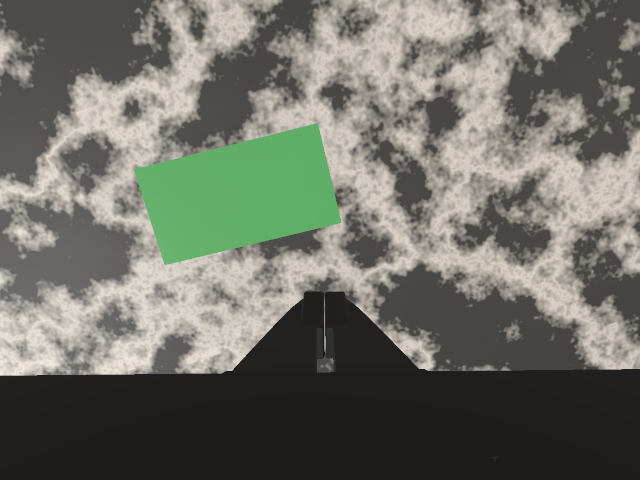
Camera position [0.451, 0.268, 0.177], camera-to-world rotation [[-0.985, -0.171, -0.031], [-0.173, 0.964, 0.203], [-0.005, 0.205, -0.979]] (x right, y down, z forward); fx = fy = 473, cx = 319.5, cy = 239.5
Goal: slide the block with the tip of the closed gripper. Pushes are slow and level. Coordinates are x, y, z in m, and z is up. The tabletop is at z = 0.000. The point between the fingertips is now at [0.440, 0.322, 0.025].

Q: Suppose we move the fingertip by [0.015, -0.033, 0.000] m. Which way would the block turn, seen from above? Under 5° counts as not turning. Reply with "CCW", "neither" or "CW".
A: CCW

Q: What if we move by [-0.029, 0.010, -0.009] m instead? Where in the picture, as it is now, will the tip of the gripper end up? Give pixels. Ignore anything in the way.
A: [397, 336]

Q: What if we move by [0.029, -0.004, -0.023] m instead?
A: [250, 261]
